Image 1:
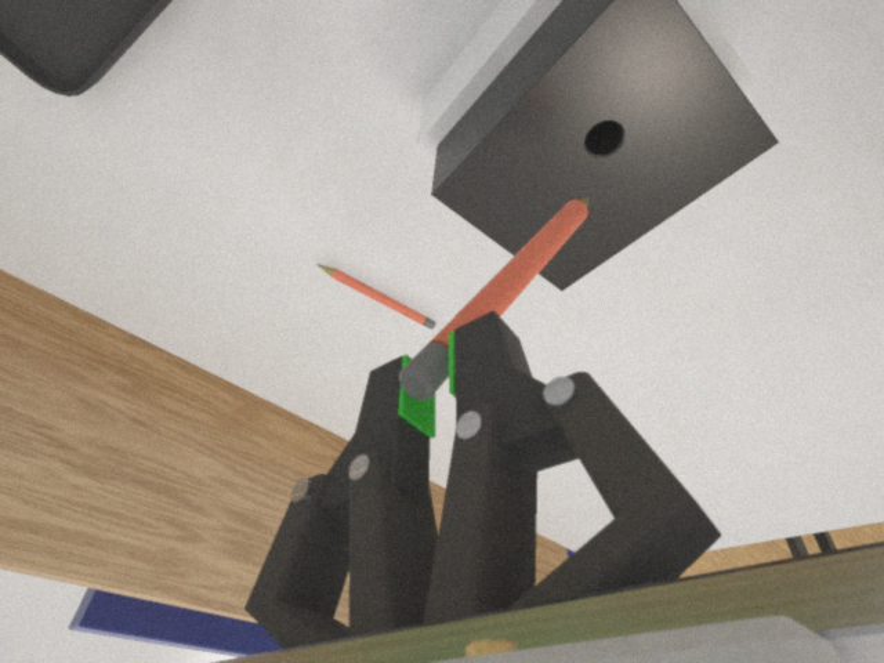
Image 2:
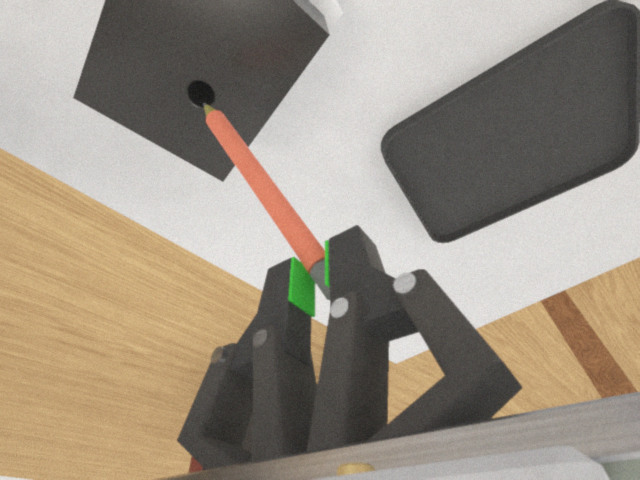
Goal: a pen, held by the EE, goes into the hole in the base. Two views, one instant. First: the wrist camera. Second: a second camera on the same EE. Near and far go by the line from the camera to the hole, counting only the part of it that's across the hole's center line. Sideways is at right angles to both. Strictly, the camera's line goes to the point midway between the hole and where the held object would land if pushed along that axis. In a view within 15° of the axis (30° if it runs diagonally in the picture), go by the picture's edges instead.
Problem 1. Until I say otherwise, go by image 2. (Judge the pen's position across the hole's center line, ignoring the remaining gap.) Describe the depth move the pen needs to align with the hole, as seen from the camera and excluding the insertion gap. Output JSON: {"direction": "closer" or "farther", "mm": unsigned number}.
{"direction": "farther", "mm": 11}
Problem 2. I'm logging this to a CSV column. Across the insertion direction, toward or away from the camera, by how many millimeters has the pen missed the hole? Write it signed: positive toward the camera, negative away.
11
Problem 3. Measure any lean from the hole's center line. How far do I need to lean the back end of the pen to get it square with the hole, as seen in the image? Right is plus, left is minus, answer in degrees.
-28°
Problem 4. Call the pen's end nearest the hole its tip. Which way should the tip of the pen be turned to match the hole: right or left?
Right
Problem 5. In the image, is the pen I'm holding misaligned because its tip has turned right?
No
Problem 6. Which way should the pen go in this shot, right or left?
It should go left.
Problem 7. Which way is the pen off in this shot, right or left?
It's off to the right.
